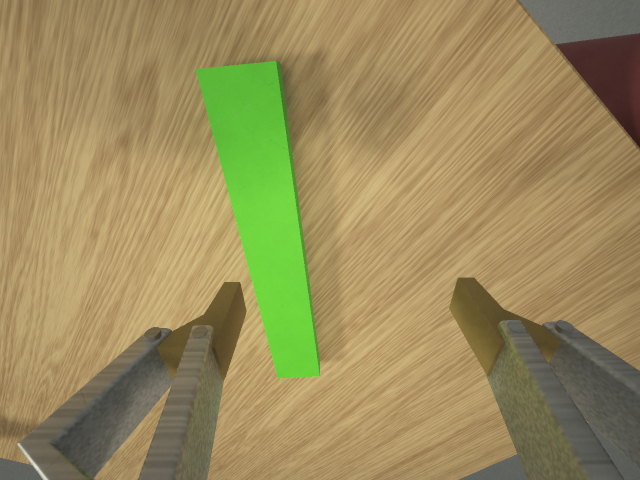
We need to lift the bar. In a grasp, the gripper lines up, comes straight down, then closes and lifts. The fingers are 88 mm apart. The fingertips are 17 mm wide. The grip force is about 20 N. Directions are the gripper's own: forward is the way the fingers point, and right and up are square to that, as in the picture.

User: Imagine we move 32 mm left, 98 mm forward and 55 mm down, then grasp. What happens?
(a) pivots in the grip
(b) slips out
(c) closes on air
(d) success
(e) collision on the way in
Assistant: d

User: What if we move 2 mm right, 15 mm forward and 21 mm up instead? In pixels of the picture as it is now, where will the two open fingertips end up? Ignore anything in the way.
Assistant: [248, 236] and [454, 232]

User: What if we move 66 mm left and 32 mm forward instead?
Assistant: [134, 257] and [300, 254]

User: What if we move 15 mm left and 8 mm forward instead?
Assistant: [215, 285] and [412, 282]

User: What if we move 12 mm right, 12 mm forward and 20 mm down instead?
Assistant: [280, 311] and [458, 308]
